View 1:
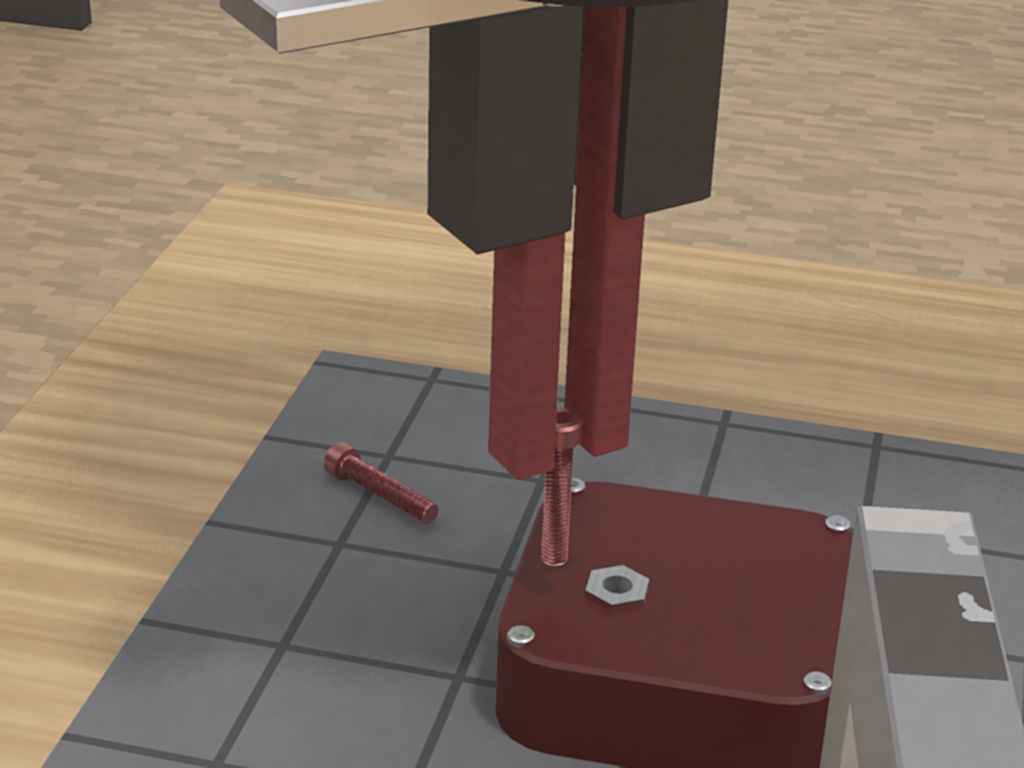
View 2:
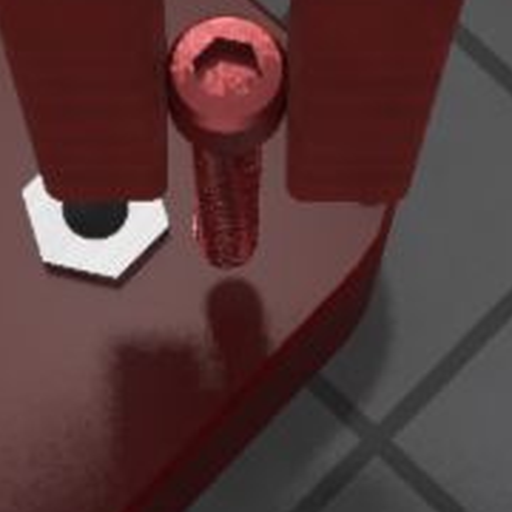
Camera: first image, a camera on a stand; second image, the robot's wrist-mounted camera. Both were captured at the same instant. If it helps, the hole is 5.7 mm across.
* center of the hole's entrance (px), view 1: (617,584)
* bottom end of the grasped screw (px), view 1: (554,559)
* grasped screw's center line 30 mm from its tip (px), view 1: (561,421)
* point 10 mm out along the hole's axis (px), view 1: (620,540)
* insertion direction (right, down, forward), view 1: [-0.03, 0.86, 0.51]
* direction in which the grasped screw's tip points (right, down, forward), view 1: [-0.03, 0.86, 0.51]
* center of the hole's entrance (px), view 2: (95,207)
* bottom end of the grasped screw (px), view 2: (227,241)
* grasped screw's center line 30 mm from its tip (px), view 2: (227,74)
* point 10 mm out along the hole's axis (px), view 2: (85,161)
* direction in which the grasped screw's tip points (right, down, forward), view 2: [0.00, 0.15, 0.99]
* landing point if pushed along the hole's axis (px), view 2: (227,267)
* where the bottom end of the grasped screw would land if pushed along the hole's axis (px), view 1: (552,586)
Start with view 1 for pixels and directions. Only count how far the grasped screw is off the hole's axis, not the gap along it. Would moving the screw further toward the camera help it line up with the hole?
No
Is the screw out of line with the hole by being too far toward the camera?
Yes
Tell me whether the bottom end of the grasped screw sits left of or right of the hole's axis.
left
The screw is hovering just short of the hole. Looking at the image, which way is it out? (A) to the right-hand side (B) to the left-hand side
B
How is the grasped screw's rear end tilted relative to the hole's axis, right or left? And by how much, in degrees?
0°
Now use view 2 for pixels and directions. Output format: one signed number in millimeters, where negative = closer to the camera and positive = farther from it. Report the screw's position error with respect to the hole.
-6
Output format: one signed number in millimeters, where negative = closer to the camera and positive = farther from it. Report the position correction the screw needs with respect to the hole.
6
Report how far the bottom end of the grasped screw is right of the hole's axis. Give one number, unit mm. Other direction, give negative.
10
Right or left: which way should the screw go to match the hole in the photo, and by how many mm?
Left, 10 mm
